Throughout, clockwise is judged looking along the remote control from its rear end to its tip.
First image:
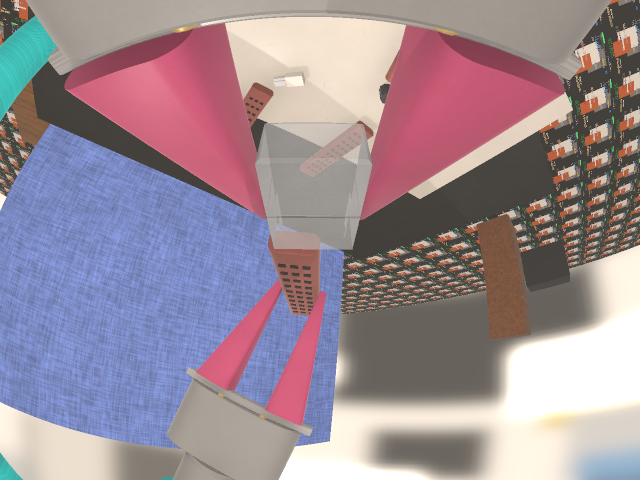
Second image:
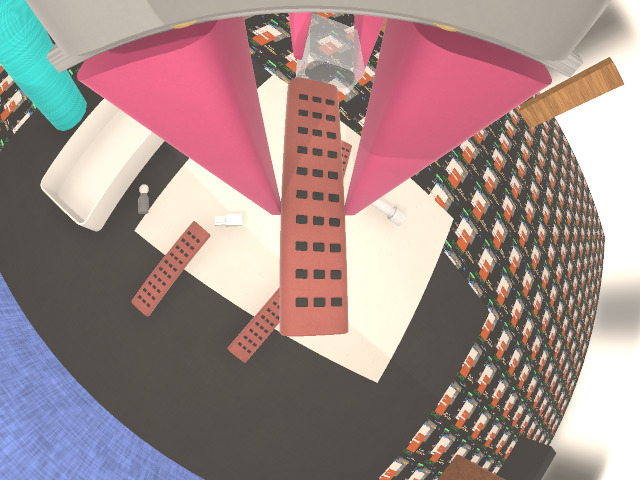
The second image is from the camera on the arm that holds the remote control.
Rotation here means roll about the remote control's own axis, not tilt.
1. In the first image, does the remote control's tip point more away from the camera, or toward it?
Toward
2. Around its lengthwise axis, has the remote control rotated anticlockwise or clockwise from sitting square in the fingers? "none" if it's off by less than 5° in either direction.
Clockwise
